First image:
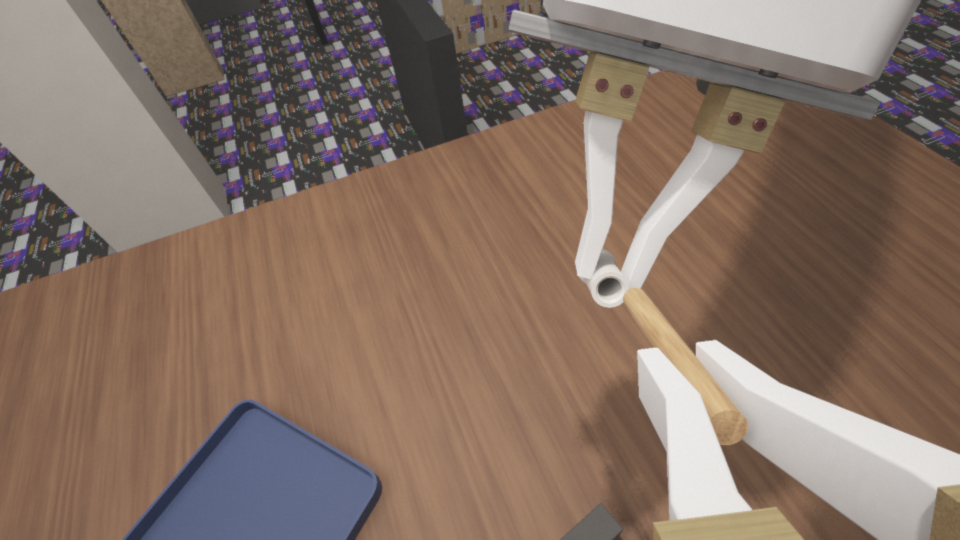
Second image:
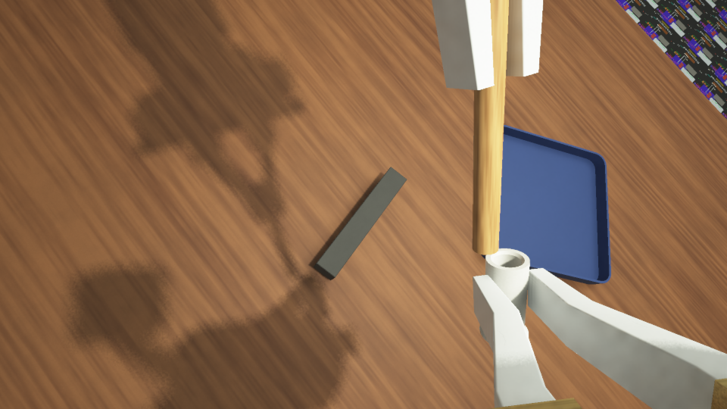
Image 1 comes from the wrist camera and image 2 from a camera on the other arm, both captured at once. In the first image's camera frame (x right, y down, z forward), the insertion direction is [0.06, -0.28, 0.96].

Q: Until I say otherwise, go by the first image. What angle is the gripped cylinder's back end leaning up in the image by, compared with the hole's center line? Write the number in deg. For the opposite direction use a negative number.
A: 0
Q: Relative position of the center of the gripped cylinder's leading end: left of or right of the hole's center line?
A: Right
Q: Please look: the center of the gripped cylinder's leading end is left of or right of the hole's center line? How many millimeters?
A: 7.7 mm right
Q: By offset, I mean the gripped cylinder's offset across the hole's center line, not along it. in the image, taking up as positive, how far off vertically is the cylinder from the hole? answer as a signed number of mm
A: -1.3 mm
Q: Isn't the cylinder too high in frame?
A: No
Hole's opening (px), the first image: [610, 289]
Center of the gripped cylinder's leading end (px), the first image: [634, 298]
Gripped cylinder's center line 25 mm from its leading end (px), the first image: [653, 325]
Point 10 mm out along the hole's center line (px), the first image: [615, 298]
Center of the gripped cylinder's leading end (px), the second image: [485, 248]
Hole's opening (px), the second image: [507, 258]
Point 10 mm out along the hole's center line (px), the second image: [508, 232]
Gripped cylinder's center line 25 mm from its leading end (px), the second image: [487, 175]
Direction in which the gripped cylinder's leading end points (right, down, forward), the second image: [0.10, 0.92, 0.38]
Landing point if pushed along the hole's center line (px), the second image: [484, 262]
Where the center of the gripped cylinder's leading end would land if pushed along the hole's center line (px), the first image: [631, 293]
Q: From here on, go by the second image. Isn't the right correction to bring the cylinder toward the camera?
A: No
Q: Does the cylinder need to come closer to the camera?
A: No.
